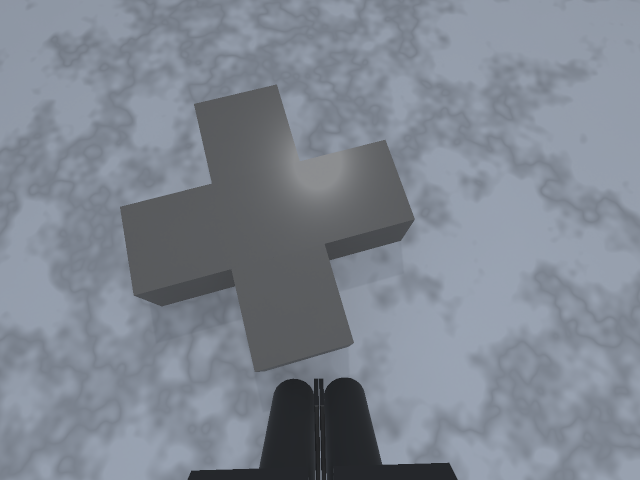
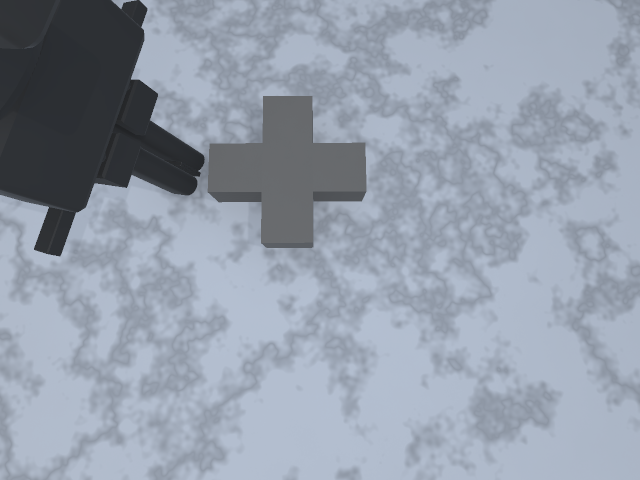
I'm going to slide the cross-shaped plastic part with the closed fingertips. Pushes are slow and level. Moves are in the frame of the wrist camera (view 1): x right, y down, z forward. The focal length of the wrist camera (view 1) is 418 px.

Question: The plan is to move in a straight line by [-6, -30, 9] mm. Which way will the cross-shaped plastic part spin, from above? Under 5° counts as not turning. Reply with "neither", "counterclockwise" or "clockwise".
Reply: neither

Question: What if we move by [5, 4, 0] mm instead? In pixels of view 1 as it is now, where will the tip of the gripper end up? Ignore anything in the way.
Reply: [337, 426]
